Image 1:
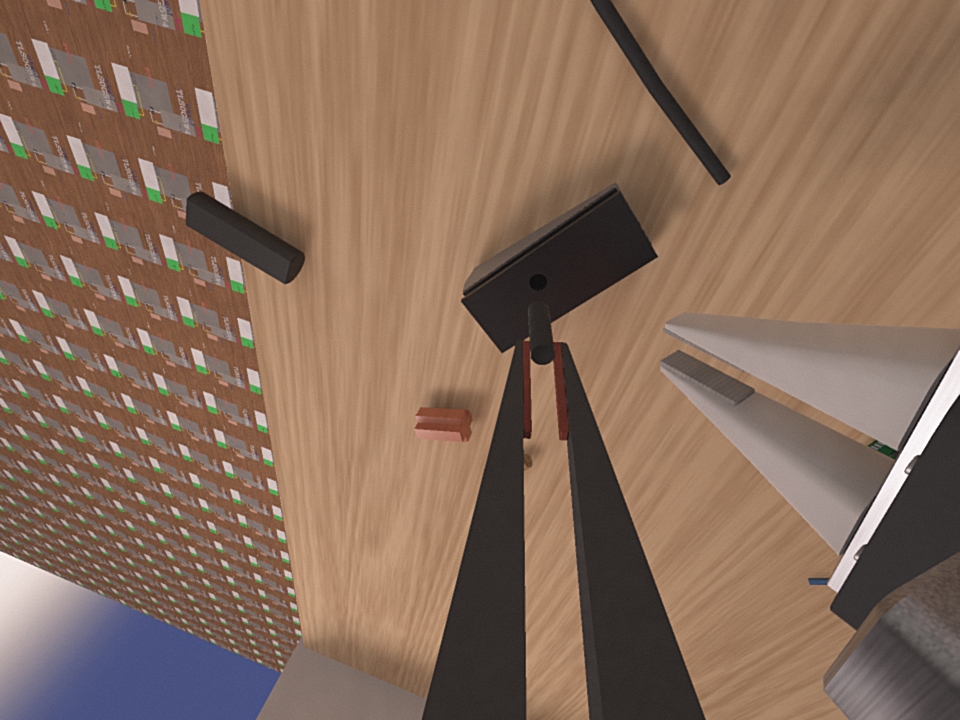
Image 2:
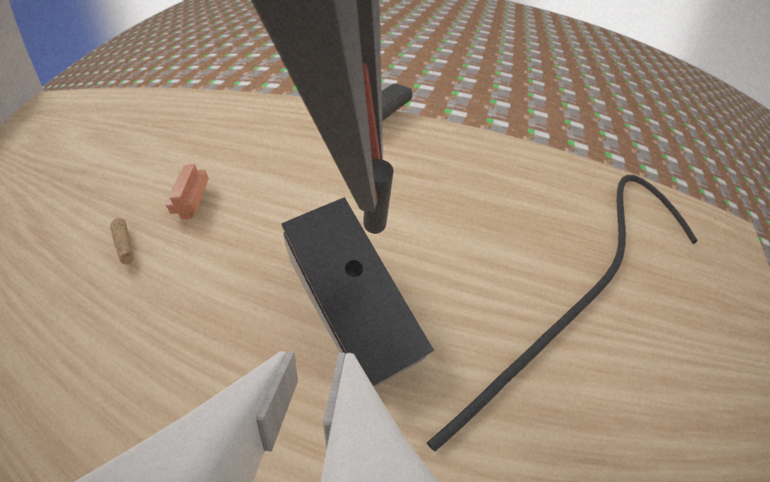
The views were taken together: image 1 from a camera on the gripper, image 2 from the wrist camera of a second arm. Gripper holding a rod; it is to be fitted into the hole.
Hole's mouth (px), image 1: (538, 282)
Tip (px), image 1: (538, 310)
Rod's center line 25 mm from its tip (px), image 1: (542, 347)
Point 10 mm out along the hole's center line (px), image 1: (539, 290)
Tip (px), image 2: (374, 223)
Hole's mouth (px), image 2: (354, 268)
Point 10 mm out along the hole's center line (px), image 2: (355, 260)
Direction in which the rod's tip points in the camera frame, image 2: [-0.06, 0.42, 0.91]
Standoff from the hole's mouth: 41 mm
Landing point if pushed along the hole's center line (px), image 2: (362, 265)
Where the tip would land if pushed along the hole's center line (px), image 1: (534, 274)

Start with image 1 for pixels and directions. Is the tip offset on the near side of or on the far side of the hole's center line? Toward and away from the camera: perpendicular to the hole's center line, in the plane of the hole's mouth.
Near side

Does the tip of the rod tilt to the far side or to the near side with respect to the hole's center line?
Near side

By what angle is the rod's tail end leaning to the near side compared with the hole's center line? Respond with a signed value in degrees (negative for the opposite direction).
-6

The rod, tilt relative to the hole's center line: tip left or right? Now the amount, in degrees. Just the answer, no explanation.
Right, 1°

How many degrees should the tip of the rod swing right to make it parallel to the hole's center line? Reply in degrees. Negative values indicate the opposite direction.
-1
